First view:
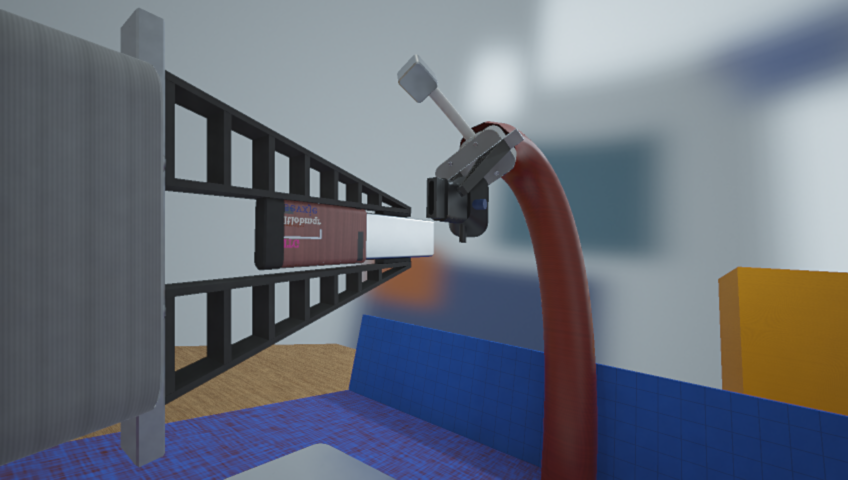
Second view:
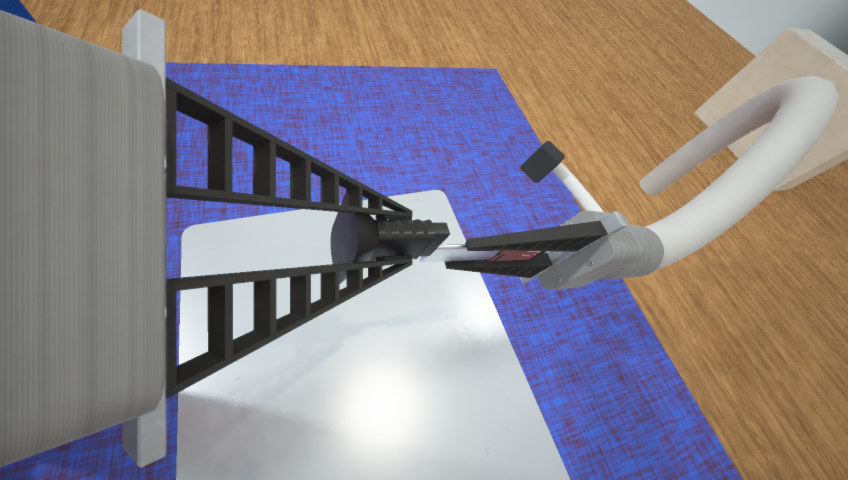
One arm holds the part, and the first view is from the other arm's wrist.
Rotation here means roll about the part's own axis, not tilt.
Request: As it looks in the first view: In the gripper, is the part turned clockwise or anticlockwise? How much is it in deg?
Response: clockwise, 30.2 degrees
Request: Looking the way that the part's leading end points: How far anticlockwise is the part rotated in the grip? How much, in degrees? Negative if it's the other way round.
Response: +30.2
